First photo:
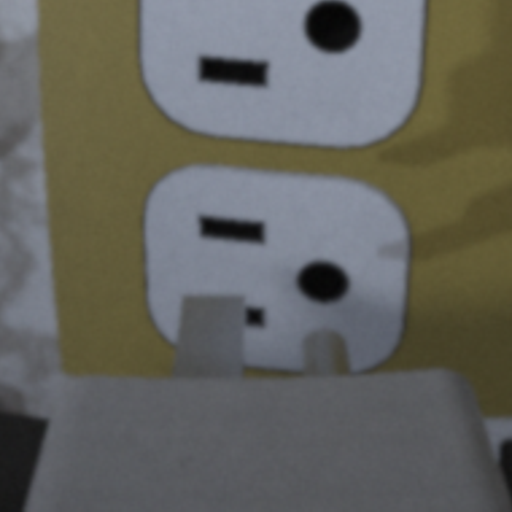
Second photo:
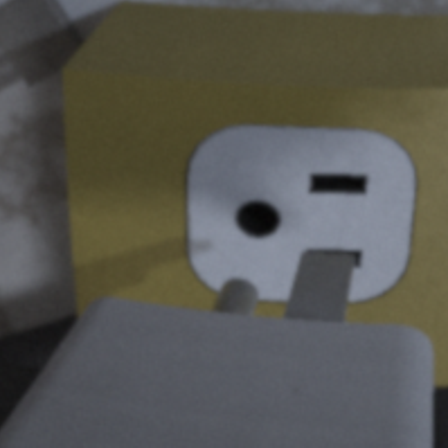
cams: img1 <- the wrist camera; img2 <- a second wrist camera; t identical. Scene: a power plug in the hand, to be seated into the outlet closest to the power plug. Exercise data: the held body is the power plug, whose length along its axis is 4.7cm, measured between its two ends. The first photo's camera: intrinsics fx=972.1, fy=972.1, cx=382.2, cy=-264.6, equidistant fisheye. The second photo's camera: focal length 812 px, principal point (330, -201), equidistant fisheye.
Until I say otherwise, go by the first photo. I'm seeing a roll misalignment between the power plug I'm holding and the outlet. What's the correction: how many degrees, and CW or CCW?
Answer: 3° CW

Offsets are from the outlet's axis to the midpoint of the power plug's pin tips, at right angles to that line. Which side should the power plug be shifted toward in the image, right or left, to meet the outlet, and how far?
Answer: Left, 1.2 mm

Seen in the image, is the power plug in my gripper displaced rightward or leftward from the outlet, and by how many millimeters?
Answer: Rightward, 1.2 mm

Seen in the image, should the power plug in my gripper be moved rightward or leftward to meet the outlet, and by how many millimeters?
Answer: Leftward, 1.2 mm

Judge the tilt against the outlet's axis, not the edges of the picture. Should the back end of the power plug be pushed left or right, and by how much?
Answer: Left, 9°

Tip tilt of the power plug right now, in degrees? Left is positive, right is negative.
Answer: +9°

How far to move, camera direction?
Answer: 1.9 mm away from the camera.

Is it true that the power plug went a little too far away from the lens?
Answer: No
